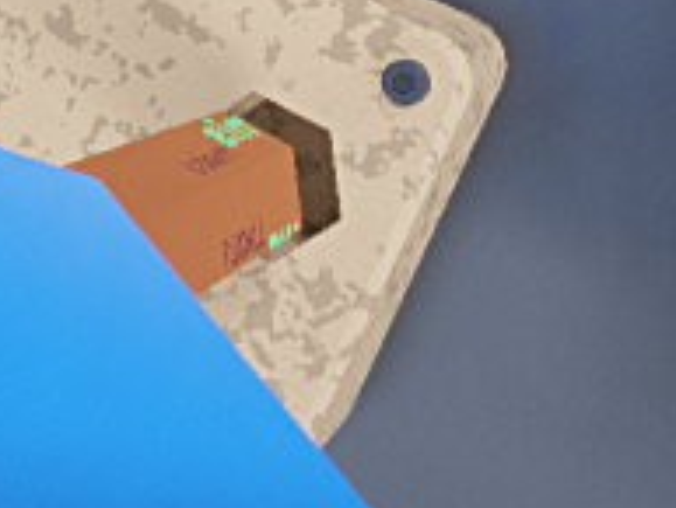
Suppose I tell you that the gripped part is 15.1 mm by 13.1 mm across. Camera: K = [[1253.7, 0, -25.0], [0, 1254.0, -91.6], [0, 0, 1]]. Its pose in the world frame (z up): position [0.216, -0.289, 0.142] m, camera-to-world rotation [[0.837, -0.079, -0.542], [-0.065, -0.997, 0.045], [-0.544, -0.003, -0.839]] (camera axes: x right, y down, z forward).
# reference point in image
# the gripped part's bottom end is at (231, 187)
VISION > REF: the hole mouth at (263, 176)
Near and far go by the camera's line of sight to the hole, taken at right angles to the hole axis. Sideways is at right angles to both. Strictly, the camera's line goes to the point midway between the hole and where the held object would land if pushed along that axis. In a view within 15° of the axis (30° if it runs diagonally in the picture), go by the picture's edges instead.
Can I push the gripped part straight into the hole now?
Yes. It's lined up and straight, so push it straight in.
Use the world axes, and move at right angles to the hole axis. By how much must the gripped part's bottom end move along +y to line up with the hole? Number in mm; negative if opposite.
-0.3
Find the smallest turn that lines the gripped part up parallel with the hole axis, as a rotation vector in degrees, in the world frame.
[0, 0, 0]
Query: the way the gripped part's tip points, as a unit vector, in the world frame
[0.00, 0.00, -1.00]
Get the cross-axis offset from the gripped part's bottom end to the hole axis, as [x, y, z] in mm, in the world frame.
[0.2, -0.3, 0.0]
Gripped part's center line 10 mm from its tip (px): (190, 208)
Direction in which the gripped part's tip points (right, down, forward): [0.54, 0.00, 0.84]
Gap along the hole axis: 8.0 mm
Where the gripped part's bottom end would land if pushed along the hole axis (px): (260, 173)
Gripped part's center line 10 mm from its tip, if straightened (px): (190, 208)
